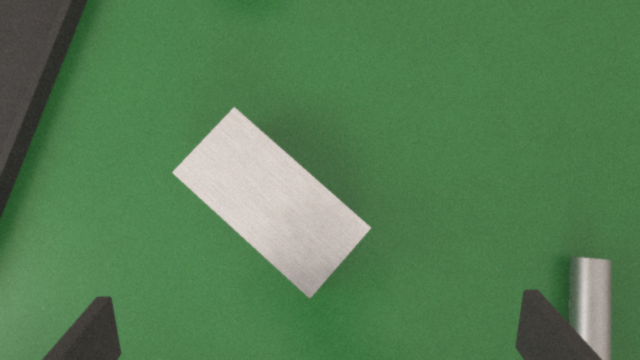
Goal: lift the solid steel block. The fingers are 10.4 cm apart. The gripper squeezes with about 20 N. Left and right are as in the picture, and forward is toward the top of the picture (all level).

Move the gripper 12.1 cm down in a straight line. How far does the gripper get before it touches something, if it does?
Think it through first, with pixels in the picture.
Path of the gripper's tip: (318, 322) to (318, 279)
Height above the table: 15.8 cm to 3.7 cm
Nothing is in the way.
Answer: All the way
